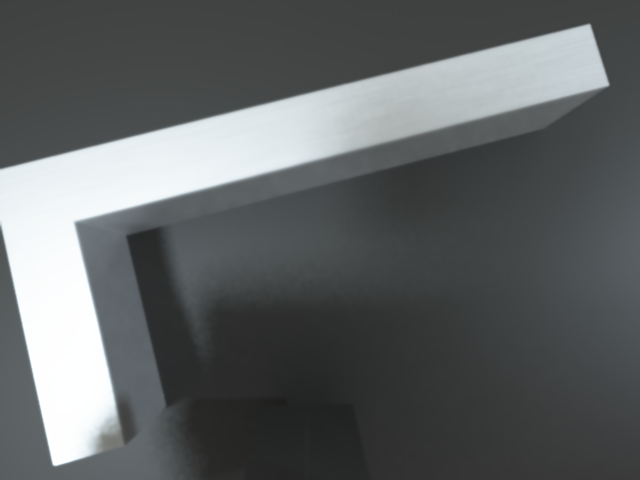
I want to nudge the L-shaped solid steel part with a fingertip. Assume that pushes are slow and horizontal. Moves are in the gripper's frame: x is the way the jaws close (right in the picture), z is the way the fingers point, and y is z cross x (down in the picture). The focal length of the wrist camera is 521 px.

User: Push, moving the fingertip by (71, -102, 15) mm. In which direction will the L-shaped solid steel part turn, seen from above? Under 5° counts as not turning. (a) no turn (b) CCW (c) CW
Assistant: b
